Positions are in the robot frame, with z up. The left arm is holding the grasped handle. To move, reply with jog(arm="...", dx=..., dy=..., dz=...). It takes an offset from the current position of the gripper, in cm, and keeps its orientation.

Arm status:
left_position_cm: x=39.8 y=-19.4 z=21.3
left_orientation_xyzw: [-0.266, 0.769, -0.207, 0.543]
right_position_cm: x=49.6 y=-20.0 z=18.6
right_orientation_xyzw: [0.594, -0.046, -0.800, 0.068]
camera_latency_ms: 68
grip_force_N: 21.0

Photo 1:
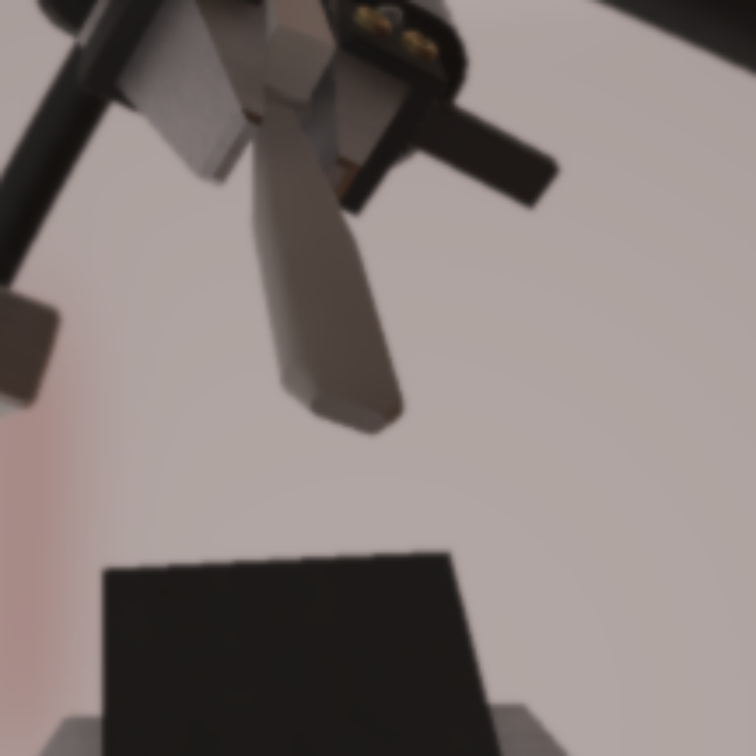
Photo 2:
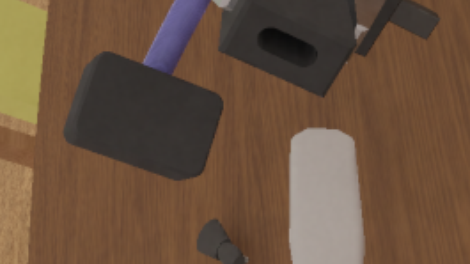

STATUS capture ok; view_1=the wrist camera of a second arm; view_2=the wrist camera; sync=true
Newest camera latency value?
68 ms
